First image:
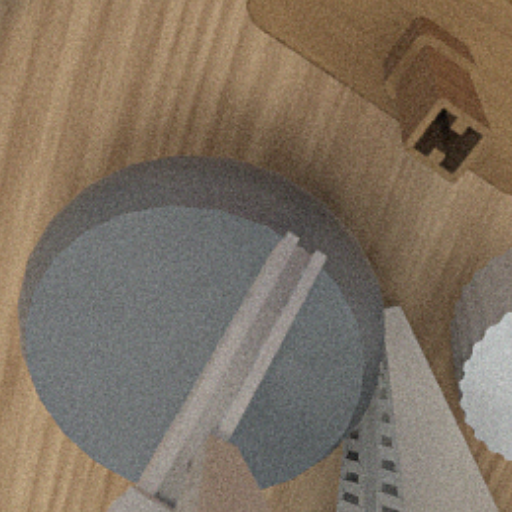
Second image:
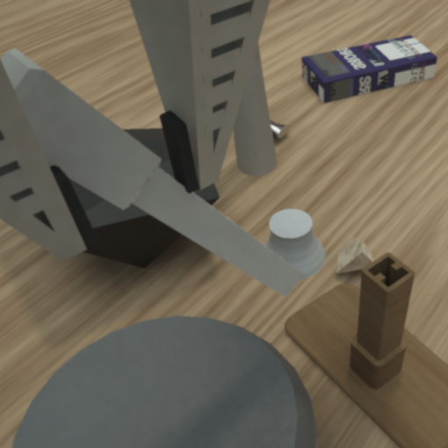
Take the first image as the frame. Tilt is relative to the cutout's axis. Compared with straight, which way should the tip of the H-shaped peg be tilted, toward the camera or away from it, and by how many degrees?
Away from the camera, 23°
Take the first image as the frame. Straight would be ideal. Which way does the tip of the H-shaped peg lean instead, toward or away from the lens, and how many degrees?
Toward the lens, 23°
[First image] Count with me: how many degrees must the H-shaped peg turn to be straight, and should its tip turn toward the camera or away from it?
23 degrees, away from the camera.
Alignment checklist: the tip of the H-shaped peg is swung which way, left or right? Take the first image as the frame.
right
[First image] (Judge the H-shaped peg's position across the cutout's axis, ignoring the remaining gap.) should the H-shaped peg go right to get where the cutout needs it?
yes
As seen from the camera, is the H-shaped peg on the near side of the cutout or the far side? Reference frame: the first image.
far
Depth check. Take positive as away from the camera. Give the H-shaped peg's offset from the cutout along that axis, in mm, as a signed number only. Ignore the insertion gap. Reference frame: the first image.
+15.9
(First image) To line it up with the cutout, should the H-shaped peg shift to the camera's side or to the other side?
the camera's side
